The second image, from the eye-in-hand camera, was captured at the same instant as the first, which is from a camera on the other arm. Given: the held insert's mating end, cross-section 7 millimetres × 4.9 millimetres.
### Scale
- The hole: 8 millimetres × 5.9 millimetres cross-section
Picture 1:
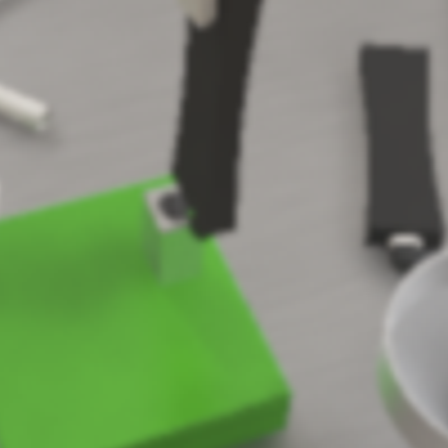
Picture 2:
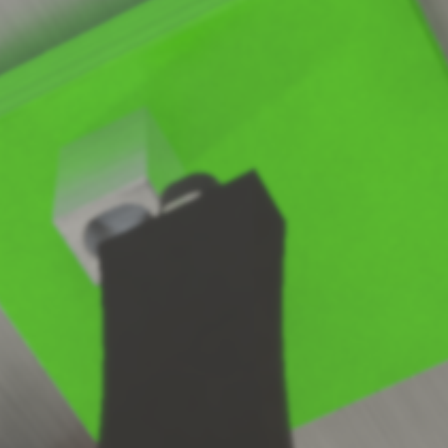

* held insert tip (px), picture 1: (200, 228)
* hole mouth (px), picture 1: (174, 205)
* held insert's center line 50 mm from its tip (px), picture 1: (218, 36)
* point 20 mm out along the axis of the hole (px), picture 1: (177, 137)
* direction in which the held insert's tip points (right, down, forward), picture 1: [-0.07, 0.72, 0.69]
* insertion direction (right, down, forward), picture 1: [-0.06, 0.71, 0.70]
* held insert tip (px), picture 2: (191, 195)
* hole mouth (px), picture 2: (120, 233)
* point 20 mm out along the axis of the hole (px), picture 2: (118, 336)
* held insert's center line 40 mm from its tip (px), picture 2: (193, 423)
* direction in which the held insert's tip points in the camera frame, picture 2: [-0.04, -0.49, 0.87]
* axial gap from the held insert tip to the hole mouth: 3 mm
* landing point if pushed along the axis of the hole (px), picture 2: (190, 182)
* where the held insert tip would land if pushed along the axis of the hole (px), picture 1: (199, 237)
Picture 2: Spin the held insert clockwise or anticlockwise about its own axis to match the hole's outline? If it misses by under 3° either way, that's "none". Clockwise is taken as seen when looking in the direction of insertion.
none
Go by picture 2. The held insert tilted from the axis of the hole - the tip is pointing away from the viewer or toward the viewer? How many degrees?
0°
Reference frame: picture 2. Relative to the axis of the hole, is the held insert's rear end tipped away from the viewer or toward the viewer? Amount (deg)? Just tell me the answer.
0°
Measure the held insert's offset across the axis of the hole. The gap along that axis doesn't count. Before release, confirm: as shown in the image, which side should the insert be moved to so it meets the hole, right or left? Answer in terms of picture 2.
Left
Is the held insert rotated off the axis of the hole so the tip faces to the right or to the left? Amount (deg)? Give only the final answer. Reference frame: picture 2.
right, 1°
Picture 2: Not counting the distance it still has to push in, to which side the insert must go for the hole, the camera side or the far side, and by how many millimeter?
To the far side, 6 mm.
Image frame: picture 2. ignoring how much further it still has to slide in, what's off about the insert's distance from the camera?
it's too close
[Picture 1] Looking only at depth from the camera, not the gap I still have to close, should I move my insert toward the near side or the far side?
Toward the far side.
